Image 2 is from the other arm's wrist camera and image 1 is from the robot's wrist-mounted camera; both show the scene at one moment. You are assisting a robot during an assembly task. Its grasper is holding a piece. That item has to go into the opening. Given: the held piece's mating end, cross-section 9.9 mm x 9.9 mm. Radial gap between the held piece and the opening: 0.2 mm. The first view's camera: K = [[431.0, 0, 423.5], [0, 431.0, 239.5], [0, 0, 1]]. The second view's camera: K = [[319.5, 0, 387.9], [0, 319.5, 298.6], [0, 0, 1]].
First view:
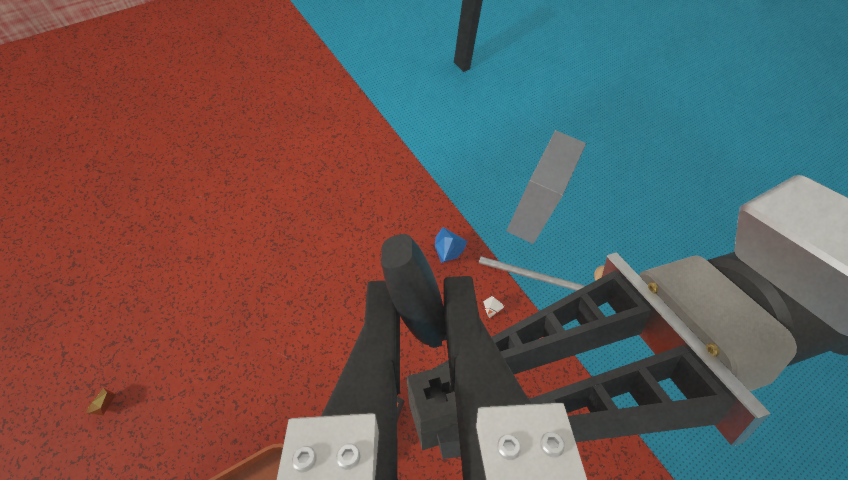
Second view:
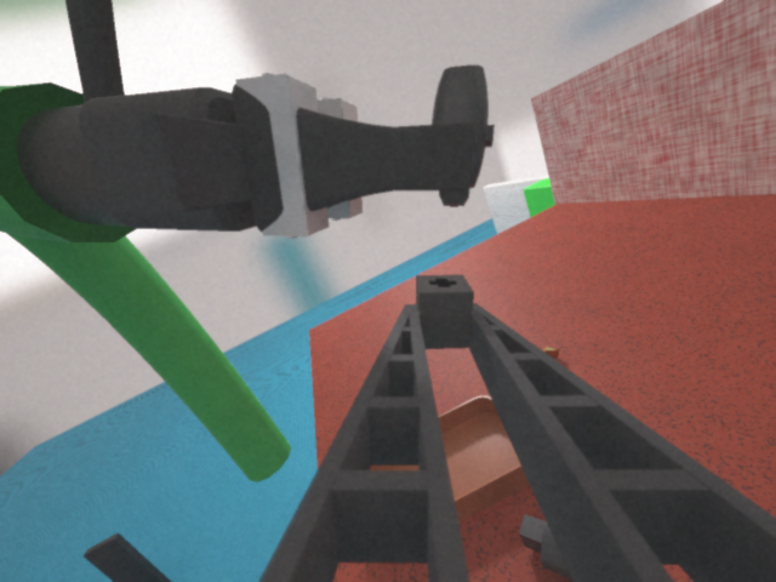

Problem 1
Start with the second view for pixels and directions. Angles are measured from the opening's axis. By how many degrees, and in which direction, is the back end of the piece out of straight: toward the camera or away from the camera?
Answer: 14.9°, away from the camera

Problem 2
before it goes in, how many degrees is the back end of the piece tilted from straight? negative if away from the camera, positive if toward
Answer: -14.9°

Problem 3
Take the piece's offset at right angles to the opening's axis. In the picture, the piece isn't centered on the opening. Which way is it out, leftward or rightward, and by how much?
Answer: Rightward, 2.5 mm

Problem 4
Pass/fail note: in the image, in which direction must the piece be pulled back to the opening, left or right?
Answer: Left

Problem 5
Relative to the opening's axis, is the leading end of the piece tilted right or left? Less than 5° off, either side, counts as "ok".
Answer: ok

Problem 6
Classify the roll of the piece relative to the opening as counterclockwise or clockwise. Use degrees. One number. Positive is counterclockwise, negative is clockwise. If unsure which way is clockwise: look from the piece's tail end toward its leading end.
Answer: -13.9

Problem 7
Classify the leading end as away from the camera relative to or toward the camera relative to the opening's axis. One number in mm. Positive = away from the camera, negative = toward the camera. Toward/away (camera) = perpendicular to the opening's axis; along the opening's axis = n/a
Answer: -0.4
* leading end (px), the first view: (437, 338)
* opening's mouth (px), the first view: (438, 390)
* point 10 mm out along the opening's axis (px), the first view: (437, 375)
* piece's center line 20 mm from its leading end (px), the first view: (419, 300)
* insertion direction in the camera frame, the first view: [0.03, 0.76, 0.65]
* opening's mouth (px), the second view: (442, 282)
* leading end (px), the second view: (453, 205)
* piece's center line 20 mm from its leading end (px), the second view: (457, 143)
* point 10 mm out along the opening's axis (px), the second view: (444, 257)
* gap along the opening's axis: 28.1 mm
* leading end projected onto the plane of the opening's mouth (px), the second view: (449, 283)
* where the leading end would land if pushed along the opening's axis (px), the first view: (438, 384)

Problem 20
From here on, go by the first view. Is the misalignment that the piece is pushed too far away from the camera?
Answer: Yes

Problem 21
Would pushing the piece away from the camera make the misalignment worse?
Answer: Yes
